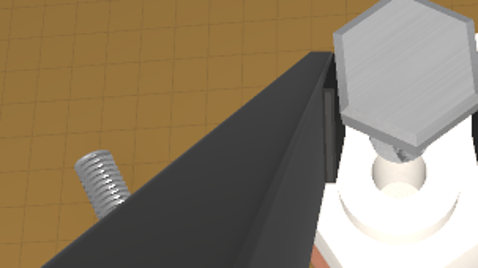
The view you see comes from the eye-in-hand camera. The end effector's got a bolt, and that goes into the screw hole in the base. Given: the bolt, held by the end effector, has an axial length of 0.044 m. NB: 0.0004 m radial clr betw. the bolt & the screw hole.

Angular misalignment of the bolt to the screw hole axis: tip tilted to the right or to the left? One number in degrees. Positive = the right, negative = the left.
-1
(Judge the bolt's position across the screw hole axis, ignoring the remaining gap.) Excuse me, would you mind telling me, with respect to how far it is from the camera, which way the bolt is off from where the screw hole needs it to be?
Too near the camera
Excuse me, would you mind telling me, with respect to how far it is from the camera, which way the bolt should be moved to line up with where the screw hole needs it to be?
Farther from the camera
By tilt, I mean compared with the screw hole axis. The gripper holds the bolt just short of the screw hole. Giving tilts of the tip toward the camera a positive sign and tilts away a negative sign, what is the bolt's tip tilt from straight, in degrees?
-10°
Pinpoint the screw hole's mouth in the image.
[399, 171]
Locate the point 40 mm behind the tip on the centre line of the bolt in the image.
[407, 71]
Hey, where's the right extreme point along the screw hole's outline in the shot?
[427, 171]
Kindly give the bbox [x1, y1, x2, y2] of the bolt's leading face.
[369, 102, 430, 163]
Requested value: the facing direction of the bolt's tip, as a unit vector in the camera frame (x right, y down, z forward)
[-0.03, 0.23, 0.97]
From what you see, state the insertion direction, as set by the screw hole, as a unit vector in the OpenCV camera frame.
[-0.01, 0.39, 0.92]
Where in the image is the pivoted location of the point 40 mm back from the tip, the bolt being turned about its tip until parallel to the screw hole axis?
[399, 15]
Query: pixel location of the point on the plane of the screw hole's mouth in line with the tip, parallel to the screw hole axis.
[399, 193]
